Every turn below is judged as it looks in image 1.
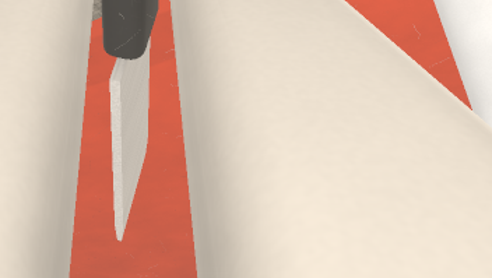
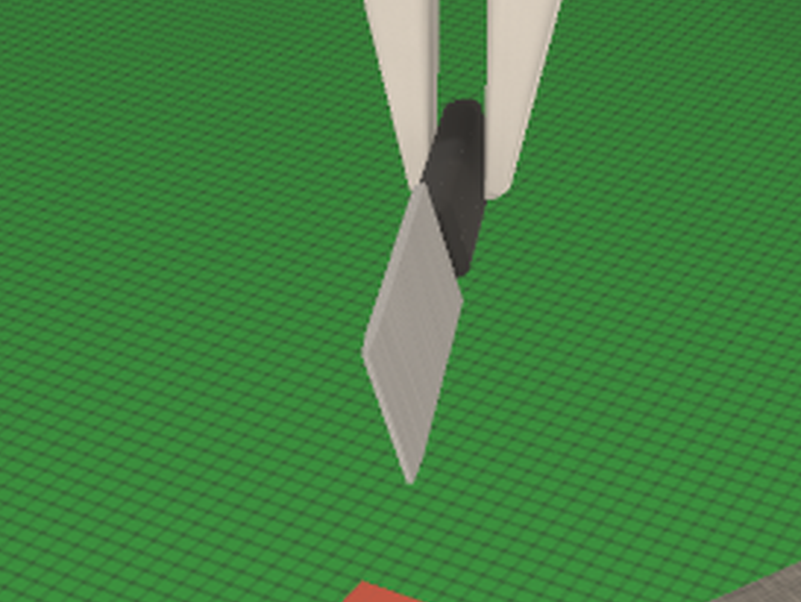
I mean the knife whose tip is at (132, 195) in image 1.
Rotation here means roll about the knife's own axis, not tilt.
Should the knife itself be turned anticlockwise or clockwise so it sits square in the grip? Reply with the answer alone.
Anticlockwise
